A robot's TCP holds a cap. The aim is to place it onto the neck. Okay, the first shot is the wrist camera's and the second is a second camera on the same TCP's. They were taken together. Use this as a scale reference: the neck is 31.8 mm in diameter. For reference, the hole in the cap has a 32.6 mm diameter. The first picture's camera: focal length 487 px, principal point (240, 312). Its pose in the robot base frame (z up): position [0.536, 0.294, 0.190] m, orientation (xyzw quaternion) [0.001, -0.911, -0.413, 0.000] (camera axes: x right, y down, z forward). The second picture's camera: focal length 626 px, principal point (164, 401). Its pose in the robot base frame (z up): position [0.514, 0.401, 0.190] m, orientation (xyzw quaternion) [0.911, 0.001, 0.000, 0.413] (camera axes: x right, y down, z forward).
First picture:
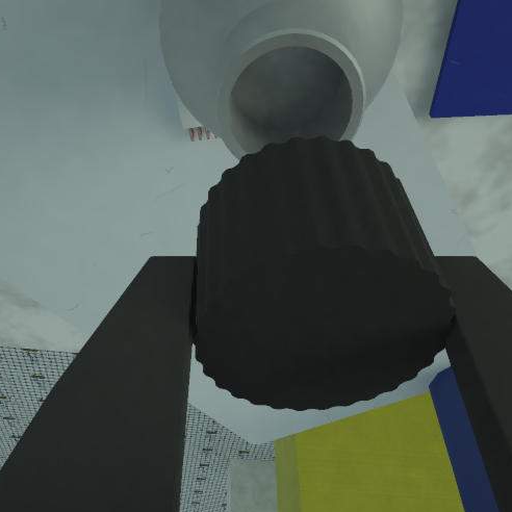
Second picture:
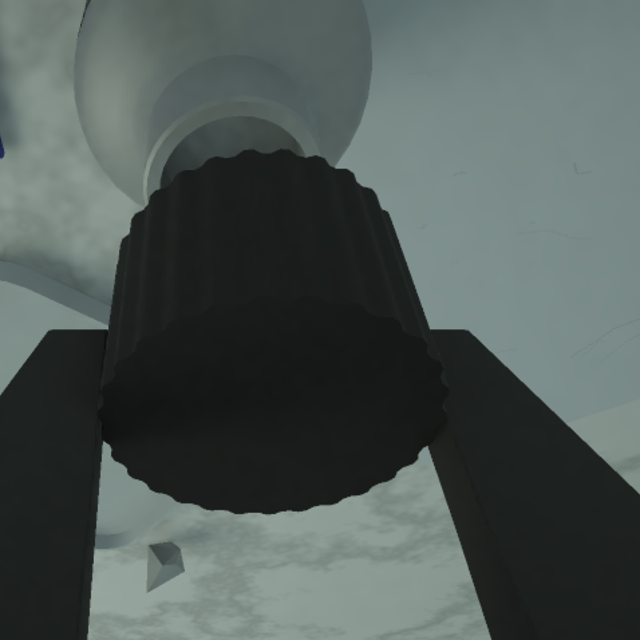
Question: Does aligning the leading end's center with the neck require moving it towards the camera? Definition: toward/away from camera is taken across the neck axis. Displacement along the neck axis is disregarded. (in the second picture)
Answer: No

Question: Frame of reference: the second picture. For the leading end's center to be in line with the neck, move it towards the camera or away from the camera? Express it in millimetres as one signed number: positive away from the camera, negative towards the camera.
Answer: 6

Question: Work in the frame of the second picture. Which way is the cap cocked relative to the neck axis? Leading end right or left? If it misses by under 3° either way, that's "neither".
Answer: neither

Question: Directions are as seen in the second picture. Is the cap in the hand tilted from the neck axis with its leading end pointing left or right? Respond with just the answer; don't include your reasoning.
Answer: Right
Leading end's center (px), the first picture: (301, 232)
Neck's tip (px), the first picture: (289, 112)
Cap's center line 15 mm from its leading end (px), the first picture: (312, 294)
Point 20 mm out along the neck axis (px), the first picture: (297, 164)
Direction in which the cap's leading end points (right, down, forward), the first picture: [-0.03, -0.74, 0.67]
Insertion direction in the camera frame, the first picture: [0.00, -0.75, 0.66]
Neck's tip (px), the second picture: (234, 191)
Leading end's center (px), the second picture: (253, 279)
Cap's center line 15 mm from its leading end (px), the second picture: (261, 360)
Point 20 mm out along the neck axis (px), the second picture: (244, 260)
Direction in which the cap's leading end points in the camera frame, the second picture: [0.03, -0.76, 0.65]
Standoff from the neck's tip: 32 mm
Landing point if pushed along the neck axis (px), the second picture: (235, 159)
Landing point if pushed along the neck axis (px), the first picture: (289, 138)
